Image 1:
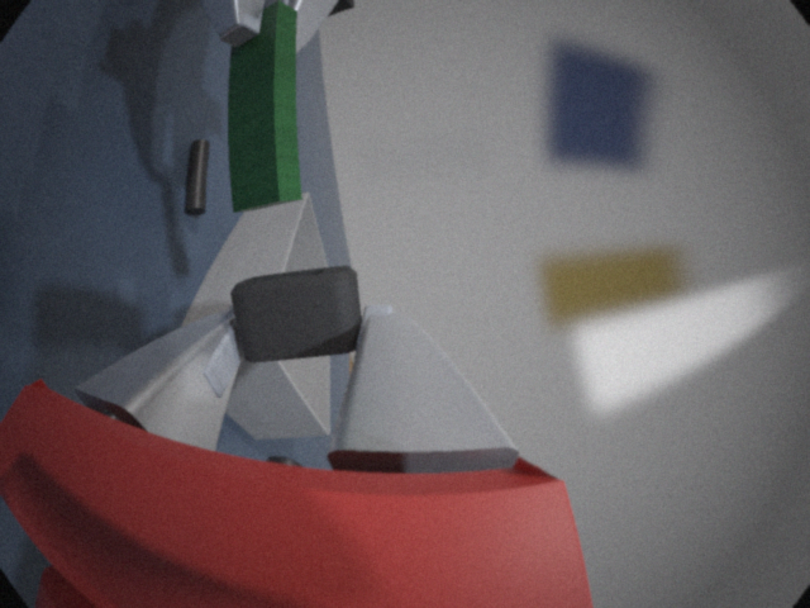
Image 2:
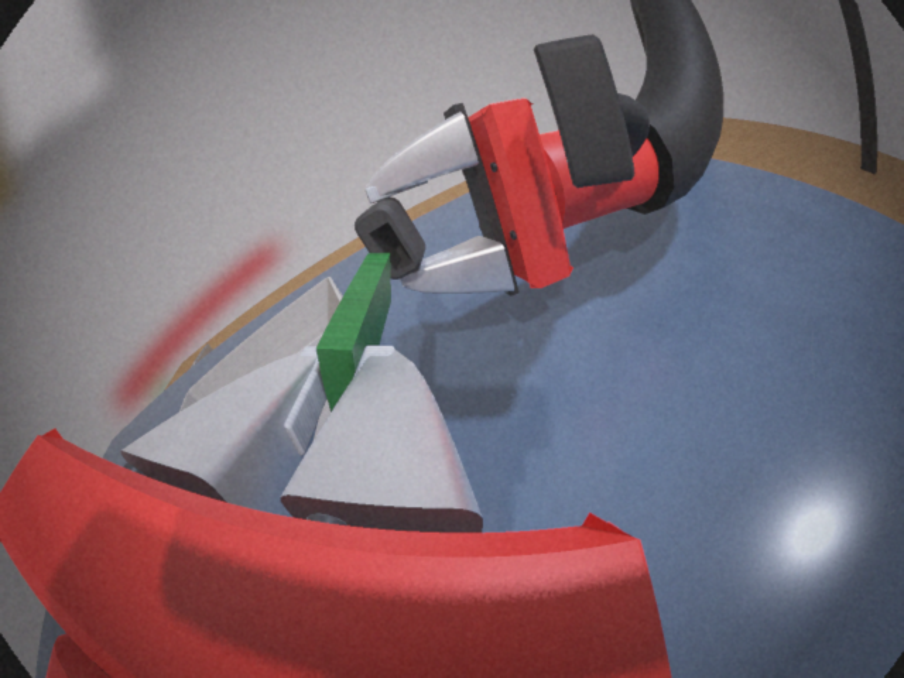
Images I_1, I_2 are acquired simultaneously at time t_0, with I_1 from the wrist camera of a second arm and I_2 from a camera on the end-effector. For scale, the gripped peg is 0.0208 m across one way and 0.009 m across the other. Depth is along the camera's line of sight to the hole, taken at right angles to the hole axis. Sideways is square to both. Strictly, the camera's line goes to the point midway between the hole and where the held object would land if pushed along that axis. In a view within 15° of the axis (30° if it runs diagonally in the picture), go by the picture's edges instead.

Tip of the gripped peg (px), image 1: (265, 206)
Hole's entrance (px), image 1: (284, 275)
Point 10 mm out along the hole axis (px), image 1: (280, 239)
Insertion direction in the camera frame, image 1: [0.07, 0.97, 0.25]
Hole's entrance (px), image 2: (391, 248)
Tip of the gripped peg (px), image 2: (379, 277)
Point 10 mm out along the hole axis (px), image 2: (387, 255)
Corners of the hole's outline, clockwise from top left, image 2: (368, 233), (388, 221), (414, 262), (394, 273)
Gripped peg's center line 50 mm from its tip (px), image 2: (352, 349)
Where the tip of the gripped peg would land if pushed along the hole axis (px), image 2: (389, 260)
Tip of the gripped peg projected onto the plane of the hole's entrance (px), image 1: (273, 275)
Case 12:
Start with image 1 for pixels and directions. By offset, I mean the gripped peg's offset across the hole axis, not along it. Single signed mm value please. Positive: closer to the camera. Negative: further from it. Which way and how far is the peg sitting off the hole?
-5.0
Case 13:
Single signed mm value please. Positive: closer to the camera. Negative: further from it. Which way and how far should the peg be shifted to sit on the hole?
5.0
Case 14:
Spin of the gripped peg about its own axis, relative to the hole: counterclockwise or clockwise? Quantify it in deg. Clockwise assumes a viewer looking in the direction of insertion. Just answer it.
Clockwise, 31°
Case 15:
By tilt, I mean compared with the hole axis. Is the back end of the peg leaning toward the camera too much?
Yes
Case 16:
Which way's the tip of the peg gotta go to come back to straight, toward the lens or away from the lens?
Toward
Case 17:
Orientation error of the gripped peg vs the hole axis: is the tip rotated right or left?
Right
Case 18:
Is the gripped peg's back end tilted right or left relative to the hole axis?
Left
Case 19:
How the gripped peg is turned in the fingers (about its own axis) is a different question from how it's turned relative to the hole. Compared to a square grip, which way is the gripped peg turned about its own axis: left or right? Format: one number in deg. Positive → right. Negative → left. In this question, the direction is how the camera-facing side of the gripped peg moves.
-5
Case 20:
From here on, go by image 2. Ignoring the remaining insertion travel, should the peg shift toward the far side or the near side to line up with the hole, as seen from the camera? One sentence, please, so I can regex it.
It should shift toward the near side.
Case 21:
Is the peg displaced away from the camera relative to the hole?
Yes
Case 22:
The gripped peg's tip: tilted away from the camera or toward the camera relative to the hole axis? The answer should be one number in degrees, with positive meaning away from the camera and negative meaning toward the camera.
2
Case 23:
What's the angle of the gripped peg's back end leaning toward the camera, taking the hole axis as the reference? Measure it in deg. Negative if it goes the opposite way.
2
